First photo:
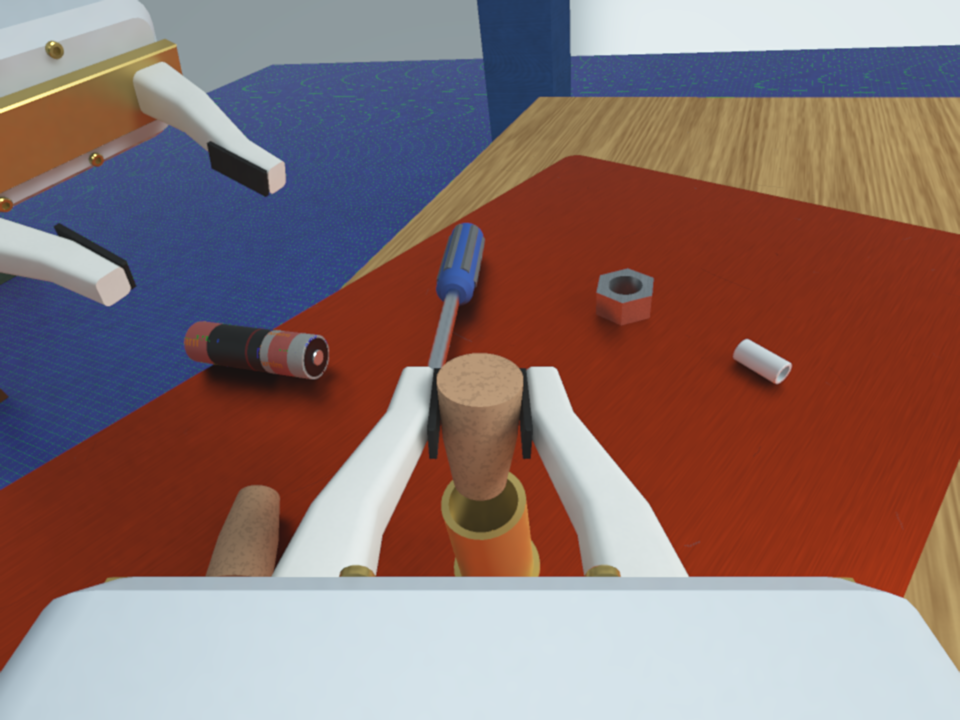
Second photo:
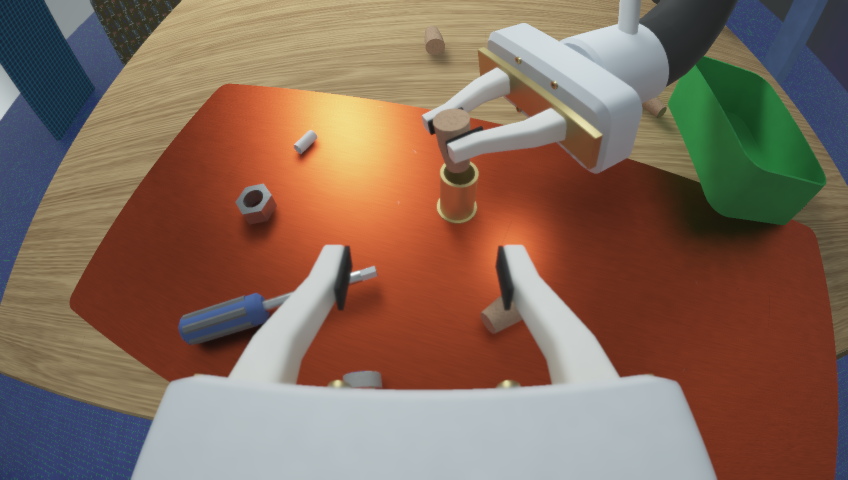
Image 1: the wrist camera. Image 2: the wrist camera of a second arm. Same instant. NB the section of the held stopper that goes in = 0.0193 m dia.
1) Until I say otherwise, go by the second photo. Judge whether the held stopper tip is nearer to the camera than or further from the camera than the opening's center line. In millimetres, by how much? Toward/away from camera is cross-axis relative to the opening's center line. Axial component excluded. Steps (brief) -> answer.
The second photo: tip at x=457, y=164, opening at x=459, y=172
The first photo: tip at x=480, y=479, opening at x=483, y=500
Let g be the gap along the axis, d the offset away from the second photo's camera, and s the offset to the right in the second photo
s ≈ -1.3 mm
In the second photo it looks 4.8 mm out along the axis: 0.66 g + 0.75 d = 4.8
In the first photo it looks 5.8 mm out along the axis: 0.56 g - 0.55 d - 0.62 s = 5.8
Solving: g = 8.2 mm, d = -0.8 mm
=> Nearer, 0.8 mm
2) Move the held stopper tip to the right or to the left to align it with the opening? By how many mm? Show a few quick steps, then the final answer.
Tip at x=457, y=164, opening at x=459, y=172
Gap along the axis ≈ 8.1 mm
Pushed straight in, it lands at x=457, y=173
Its miss has a component of 2.0 px to the left
Scale that way ≈ 1.59 px/mm
Offset = 2.0 / 1.59 = 1.3 mm
=> Right, 1.3 mm
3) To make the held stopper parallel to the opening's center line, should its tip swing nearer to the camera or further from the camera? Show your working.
If it were straight, the held stopper would be seen about 42° from end-on
It's seen about 46° from end-on
Its tail end leans 46 - 42 = 4° further from the camera, so its tip points nearer to the camera
=> Further
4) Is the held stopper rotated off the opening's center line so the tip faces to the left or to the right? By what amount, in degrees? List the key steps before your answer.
Tip at x=457, y=164
30 mm back along its center line: x=452, y=126
If it were straight, that would be at x=460, y=128
The difference has a component of 7.9 px to the left
At about 1.8 px/mm, that's 7.9 / 1.8 = 4.4 mm
Its tail end leans asin(4.4 / 30) = 8° that way, so its tip points to the right
=> Right, 8°
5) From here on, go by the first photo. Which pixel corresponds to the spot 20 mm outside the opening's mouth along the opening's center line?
x=474, y=456
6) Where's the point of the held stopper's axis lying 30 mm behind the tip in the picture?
x=480, y=395
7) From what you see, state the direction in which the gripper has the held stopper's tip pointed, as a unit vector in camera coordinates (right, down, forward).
[0.00, 0.81, 0.59]
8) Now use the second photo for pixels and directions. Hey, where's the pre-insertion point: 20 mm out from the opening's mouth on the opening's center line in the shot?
x=460, y=150
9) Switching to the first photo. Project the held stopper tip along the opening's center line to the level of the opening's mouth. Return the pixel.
x=483, y=496
